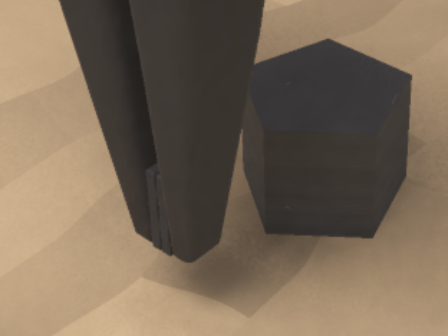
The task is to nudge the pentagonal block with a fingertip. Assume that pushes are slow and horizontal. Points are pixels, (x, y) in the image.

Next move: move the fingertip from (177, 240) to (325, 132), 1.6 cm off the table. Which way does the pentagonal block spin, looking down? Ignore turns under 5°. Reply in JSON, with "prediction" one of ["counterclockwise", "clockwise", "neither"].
{"prediction": "neither"}
